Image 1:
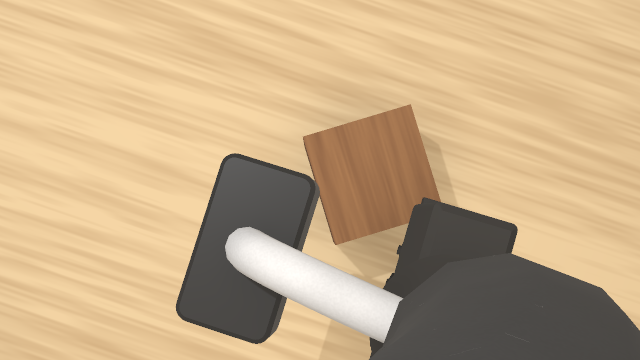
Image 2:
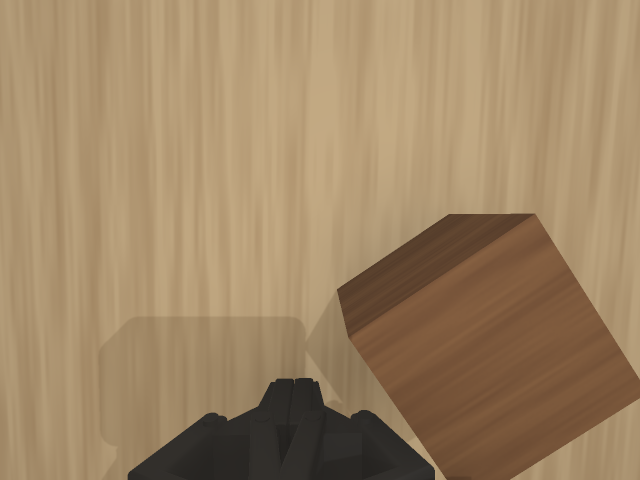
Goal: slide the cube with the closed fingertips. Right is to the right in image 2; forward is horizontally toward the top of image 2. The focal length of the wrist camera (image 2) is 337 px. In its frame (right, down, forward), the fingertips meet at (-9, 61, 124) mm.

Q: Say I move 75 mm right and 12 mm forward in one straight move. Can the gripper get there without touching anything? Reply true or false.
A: false

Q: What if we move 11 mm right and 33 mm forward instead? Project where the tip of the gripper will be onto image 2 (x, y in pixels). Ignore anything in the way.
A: (324, 316)
